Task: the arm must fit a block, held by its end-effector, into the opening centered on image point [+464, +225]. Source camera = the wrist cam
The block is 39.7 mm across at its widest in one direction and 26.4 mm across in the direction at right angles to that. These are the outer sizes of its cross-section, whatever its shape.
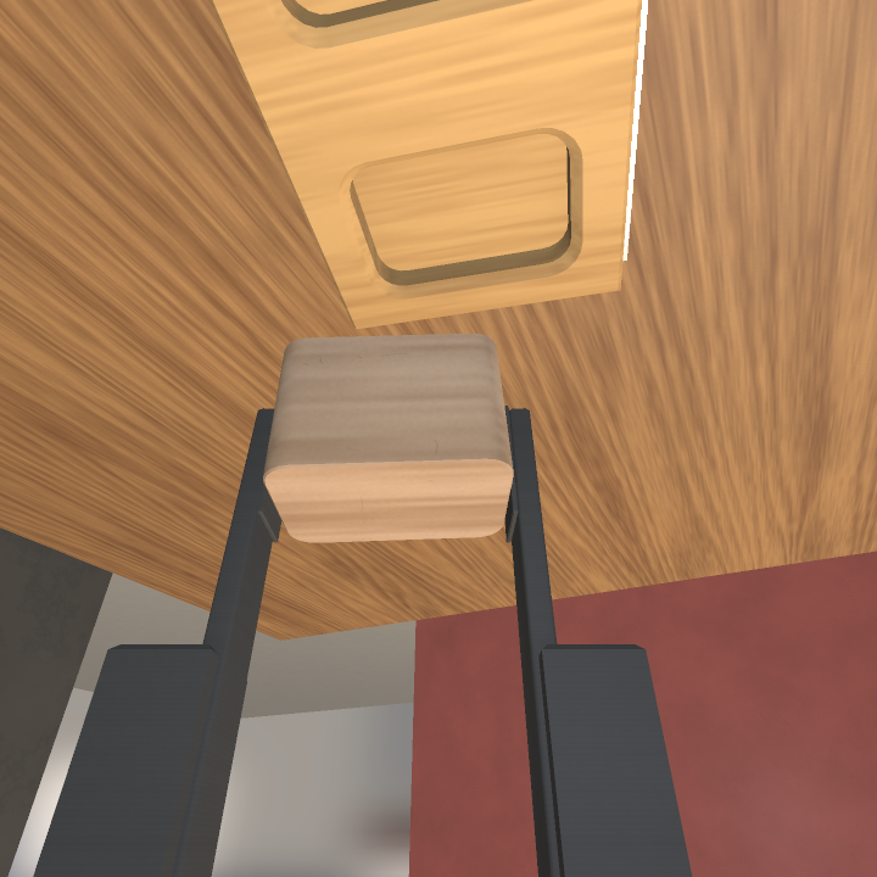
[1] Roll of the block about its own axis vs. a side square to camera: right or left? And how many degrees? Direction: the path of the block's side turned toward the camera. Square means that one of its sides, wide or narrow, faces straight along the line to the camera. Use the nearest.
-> 4 degrees left
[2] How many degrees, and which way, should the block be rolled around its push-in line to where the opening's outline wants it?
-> 11° counterclockwise.
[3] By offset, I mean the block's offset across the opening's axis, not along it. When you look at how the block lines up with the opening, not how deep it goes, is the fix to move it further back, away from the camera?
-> No
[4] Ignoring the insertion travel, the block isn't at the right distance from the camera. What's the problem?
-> It's too far from the camera.
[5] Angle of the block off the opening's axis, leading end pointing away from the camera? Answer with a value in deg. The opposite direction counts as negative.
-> 1
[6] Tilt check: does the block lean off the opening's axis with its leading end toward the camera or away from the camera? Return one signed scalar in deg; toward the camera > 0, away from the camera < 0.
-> -1
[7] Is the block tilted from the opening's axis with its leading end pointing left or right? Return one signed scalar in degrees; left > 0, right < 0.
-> 2
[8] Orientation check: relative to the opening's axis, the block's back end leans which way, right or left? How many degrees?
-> 2 degrees right
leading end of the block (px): [394, 383]
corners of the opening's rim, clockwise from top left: [340, 178], [571, 133], [572, 265], [382, 295]
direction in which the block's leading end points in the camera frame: [-0.04, -0.81, 0.59]
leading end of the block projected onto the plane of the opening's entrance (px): [399, 302]
